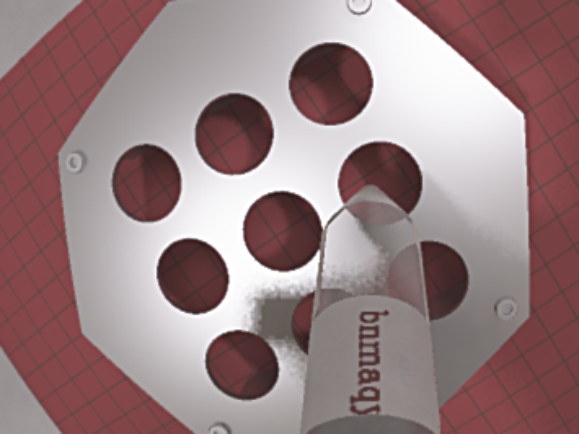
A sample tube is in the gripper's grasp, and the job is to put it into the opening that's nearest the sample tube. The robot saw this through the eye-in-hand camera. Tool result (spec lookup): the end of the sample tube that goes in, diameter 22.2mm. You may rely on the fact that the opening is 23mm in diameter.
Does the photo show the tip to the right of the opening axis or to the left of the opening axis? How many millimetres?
2.5 mm left

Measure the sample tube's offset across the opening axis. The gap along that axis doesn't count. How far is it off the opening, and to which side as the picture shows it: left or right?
2.5 mm to the left

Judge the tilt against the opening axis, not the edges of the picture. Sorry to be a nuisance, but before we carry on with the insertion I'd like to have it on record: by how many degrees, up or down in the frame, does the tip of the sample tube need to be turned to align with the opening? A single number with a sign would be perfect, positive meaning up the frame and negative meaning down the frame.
-27.8°

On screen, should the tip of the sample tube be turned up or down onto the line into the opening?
down

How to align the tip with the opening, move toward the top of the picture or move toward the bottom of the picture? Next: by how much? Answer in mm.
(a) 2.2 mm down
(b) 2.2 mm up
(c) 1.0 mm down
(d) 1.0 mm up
b

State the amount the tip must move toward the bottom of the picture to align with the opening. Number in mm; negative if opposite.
-2.2
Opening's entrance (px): (380, 183)
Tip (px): (370, 194)
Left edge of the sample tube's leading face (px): (359, 194)
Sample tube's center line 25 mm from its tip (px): (370, 256)
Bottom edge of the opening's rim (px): (380, 225)
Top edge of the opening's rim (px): (380, 140)
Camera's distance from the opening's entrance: 14.8 cm
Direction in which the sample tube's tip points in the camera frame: [0.00, -0.58, 0.82]
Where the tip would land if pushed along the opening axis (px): (371, 191)
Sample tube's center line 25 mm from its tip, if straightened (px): (367, 204)
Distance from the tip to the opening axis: 3.3 mm
